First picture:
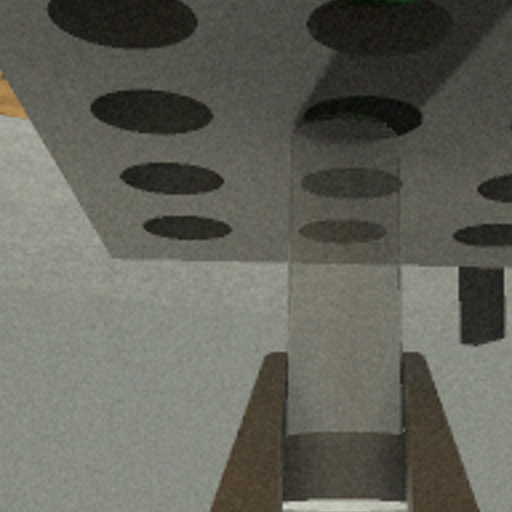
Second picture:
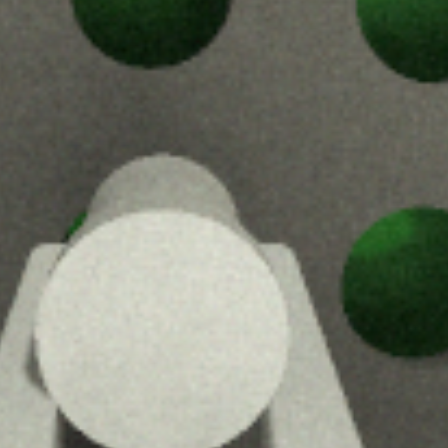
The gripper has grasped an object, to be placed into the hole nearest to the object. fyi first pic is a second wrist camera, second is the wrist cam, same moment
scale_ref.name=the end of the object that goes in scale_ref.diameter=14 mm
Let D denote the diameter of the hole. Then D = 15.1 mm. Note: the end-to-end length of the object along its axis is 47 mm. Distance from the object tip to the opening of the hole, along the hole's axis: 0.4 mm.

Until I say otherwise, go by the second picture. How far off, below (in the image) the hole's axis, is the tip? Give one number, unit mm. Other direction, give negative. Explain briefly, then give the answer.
Tip at (162, 229), hole at (136, 274)
Gap along the axis ≈ 0.4 mm
Pushed straight in, it lands at (162, 229)
Its miss has a component of 45.1 px up in the image
Scale that way ≈ 10.84 px/mm
Offset = 45.1 / 10.84 = 4.2 mm
Answer: -4.2
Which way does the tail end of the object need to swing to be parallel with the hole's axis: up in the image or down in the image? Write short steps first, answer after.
Tip at (162, 229)
30 mm back along its center line: (162, 289)
If it were straight, that would be at (166, 272)
The difference has a component of 17.1 px down in the image
At about 13.16 px/mm, that's 17.1 / 13.16 = 1.3 mm
Its tail end leans asin(1.3 / 30) = 2° that way, so its tip points up in the image
Answer: up
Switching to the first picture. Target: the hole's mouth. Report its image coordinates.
(363, 119)
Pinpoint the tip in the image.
(344, 133)
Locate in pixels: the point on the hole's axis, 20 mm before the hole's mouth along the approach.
(362, 273)
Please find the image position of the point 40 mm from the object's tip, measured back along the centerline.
(344, 444)
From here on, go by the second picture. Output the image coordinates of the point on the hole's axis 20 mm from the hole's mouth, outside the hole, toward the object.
(136, 306)
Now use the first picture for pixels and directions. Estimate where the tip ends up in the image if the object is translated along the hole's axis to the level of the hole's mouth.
(344, 130)
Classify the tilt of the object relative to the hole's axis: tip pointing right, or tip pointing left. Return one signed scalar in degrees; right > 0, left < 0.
-1
